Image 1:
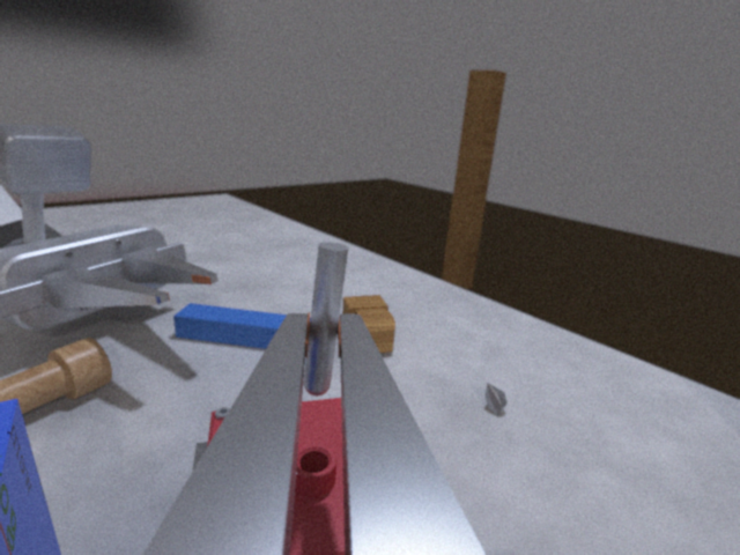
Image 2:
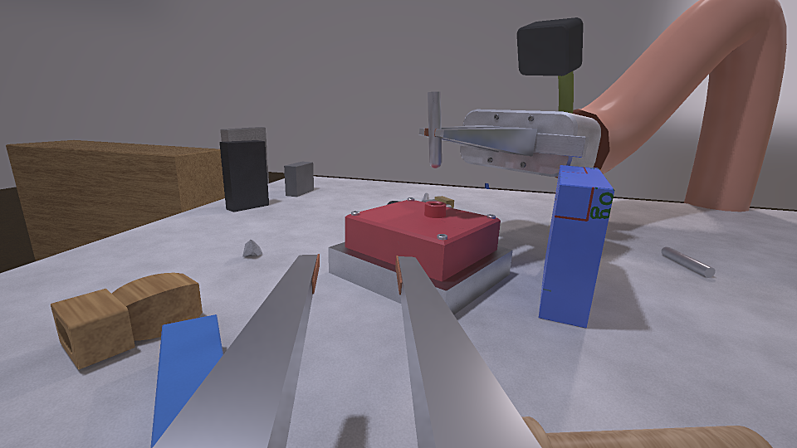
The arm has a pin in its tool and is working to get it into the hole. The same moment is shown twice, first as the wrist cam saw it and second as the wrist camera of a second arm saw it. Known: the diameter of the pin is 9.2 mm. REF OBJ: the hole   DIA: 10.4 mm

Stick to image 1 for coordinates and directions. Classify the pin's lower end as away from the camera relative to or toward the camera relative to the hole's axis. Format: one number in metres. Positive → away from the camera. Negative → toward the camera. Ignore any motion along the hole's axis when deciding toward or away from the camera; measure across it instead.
+0.0024
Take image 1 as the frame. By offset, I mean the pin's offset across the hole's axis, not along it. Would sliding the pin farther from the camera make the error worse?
Yes
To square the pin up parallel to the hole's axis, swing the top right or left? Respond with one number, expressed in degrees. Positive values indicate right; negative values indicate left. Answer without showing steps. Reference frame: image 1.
-5
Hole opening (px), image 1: (314, 459)
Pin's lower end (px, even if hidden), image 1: (315, 393)
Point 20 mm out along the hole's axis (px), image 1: (315, 414)
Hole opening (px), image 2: (435, 203)
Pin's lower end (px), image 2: (435, 168)
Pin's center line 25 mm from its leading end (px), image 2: (435, 132)
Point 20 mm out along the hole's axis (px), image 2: (437, 176)
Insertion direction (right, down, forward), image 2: [-0.04, 0.96, 0.29]
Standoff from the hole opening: 0.0266 m
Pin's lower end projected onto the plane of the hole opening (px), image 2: (433, 203)
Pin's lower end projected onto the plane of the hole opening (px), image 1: (314, 454)
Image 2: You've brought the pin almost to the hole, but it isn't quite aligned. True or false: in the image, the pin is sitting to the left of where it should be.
True
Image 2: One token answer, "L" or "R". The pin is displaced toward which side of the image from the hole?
L
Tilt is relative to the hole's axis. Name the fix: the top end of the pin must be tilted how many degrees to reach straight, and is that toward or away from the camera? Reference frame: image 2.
2 degrees toward the camera
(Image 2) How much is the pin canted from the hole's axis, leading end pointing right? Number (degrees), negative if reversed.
+5
